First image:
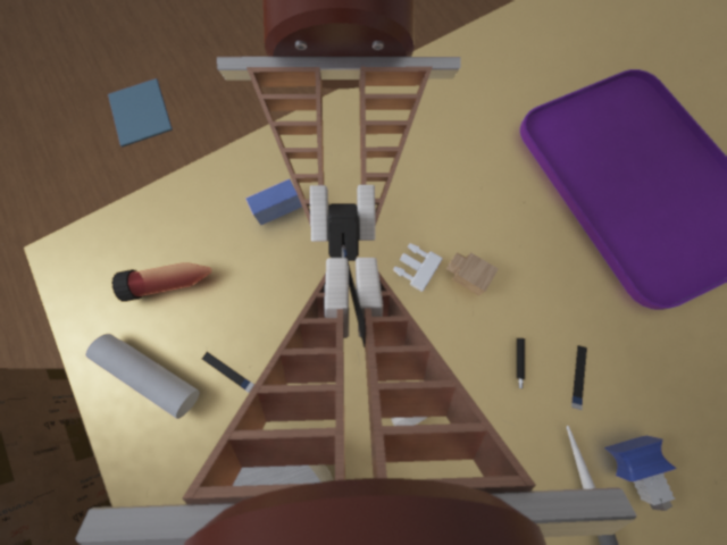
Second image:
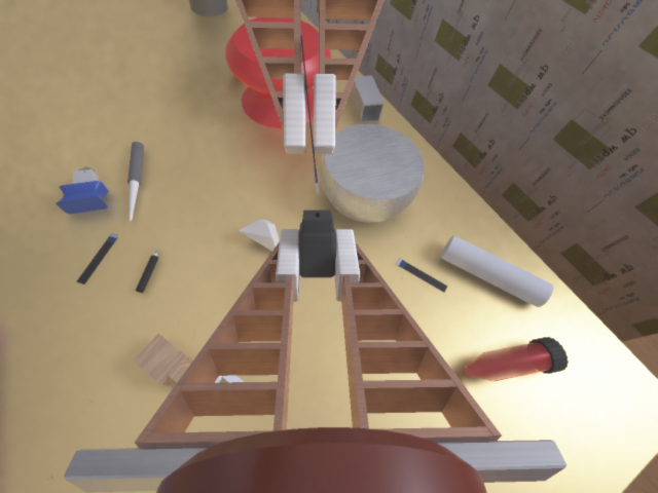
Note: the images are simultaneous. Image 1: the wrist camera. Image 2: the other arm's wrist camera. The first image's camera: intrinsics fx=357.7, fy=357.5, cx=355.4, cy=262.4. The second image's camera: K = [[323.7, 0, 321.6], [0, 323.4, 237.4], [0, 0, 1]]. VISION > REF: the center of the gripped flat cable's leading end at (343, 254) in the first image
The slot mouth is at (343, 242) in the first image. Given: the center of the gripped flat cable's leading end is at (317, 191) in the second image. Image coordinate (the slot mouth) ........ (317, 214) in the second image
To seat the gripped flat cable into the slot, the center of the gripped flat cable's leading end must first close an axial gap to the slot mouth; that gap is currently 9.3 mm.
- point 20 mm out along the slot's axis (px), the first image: (343, 262)
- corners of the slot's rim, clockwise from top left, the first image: (341, 233), (344, 233), (345, 251), (342, 251)
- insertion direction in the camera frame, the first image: [-0.03, -0.46, 0.89]
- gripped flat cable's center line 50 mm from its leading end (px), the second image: (303, 58)
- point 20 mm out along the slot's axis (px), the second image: (317, 165)
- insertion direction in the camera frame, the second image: [-0.01, 0.96, 0.28]
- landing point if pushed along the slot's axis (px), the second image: (317, 213)
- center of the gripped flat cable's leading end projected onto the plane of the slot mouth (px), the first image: (343, 245)
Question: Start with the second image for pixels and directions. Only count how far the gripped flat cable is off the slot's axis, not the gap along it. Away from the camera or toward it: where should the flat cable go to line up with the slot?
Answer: Toward it
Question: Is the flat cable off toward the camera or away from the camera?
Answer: away from the camera
